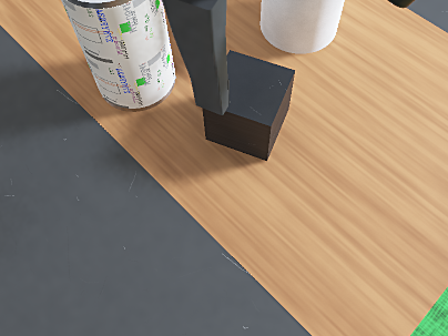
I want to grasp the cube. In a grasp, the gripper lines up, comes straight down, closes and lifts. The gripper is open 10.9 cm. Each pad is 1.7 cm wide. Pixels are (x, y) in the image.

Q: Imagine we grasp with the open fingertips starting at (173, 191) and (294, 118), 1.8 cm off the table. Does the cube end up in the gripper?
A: No.
